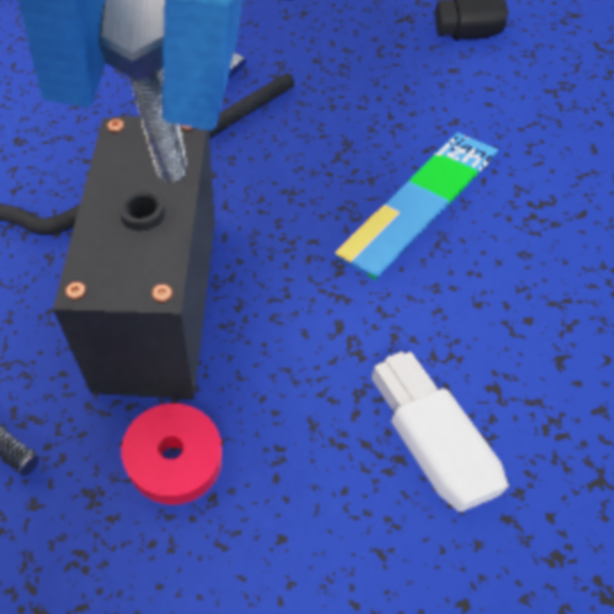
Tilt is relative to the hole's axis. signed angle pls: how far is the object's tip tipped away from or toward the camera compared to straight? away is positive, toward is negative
+23°
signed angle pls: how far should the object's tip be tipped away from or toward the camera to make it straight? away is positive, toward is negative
-23°
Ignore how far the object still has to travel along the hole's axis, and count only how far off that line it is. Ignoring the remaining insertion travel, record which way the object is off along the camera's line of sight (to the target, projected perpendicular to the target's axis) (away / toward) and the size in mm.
Toward, 4.1 mm
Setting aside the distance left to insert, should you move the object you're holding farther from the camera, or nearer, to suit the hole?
Farther
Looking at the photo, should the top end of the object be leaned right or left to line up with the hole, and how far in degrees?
Right, 4°
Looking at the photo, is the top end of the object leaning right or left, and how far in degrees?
Left, 4°
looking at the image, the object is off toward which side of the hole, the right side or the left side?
the right side
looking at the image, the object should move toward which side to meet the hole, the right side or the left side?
the left side
